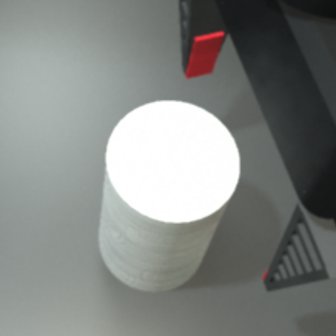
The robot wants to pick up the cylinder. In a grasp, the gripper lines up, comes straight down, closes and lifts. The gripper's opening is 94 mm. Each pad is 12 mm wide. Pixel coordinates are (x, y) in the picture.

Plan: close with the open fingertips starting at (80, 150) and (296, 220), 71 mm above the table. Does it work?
Yes
